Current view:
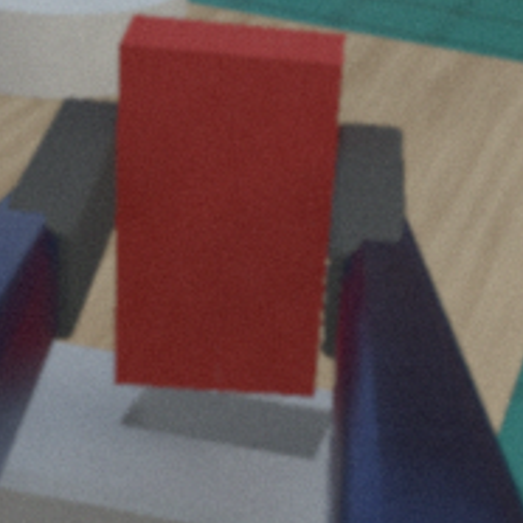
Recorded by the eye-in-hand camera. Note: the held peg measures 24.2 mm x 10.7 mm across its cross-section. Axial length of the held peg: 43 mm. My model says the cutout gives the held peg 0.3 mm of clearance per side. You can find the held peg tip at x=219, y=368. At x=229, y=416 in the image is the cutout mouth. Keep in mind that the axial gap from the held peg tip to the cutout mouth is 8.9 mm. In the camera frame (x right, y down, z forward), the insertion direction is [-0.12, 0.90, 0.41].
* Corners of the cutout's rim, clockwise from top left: x=151, y=377, x=333, y=410, x=312, y=458, x=120, y=423
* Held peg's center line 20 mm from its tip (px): x=227, y=224
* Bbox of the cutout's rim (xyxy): [120, 377, 333, 458]
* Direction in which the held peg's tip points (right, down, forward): [-0.12, 0.90, 0.42]
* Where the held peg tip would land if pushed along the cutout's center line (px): x=216, y=428
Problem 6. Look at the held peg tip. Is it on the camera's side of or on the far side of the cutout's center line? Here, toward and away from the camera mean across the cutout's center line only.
Camera's side
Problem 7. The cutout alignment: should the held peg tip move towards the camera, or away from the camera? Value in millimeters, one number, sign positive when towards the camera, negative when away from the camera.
-2.6
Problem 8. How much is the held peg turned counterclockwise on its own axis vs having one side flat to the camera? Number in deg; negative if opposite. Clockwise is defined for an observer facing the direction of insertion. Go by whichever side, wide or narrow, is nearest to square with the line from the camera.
-4
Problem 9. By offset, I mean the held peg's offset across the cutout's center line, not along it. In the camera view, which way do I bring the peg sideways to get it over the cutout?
To the right
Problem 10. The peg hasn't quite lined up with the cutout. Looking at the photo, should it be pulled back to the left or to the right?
It should be pulled back to the right.
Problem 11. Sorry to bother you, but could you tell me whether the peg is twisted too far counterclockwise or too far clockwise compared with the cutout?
Counterclockwise
